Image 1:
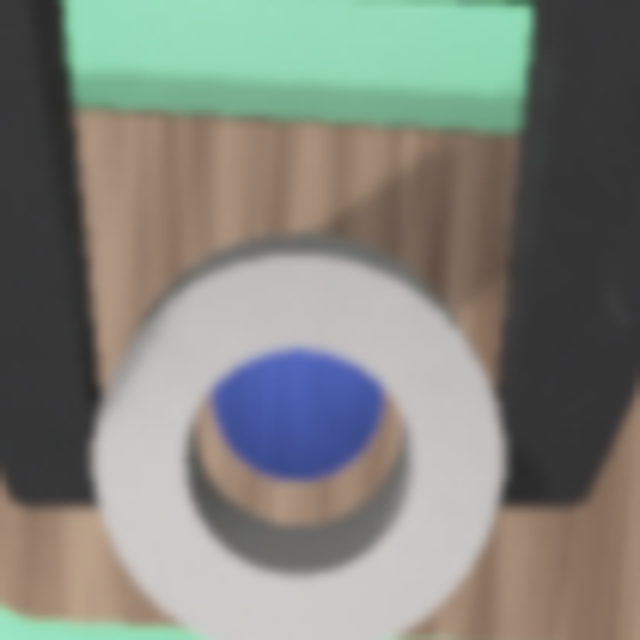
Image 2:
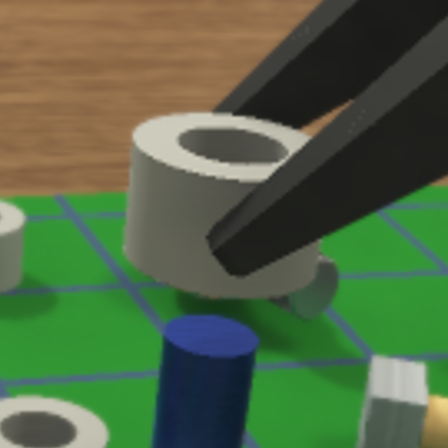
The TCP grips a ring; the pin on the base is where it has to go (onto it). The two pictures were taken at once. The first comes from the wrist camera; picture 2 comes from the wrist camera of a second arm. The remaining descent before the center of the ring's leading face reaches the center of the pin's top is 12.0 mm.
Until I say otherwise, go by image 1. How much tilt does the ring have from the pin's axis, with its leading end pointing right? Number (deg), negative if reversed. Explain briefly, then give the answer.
Leading end at [298, 422]
10 mm back along its center line: [298, 446]
If it were straight, that would be at [298, 446]
The difference has a component of 0.0 px left
At about 14.16 px/mm, that's 0.0 / 14.16 = 0.0 mm
Its back end leans asin(0.0 / 10) = 0° that way
Answer: 0
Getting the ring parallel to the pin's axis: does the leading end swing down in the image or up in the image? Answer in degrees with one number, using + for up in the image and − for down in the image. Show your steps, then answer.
Leading end at [298, 422]
10 mm back along its center line: [298, 446]
If it were straight, that would be at [298, 446]
The difference has a component of 0.0 px up in the image
At about 14.13 px/mm, that's 0.0 / 14.13 = 0.0 mm
Its back end leans asin(0.0 / 10) = 0° that way
Answer: 0
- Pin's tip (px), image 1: [297, 396]
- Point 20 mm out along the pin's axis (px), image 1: [297, 439]
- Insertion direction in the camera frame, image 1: [0.00, -0.33, 0.94]
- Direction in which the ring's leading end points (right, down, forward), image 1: [0.00, -0.33, 0.94]
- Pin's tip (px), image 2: [211, 335]
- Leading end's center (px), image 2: [220, 258]
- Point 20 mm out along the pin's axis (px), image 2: [226, 206]
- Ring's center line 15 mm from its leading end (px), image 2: [231, 158]
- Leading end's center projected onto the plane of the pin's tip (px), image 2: [210, 335]
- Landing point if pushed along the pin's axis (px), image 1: [298, 397]
